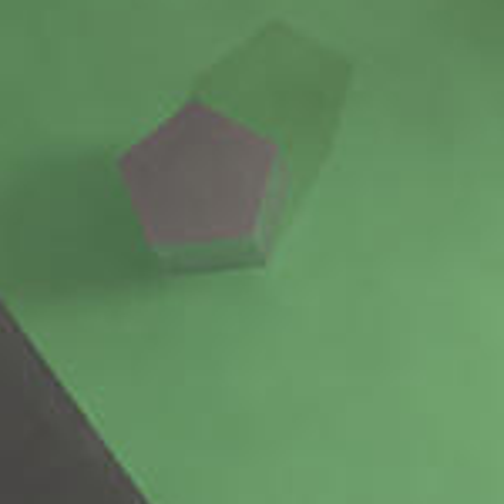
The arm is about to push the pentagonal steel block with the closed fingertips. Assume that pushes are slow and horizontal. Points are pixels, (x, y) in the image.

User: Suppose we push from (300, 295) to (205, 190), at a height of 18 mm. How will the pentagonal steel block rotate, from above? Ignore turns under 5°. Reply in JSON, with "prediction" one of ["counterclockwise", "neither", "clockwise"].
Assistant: {"prediction": "neither"}
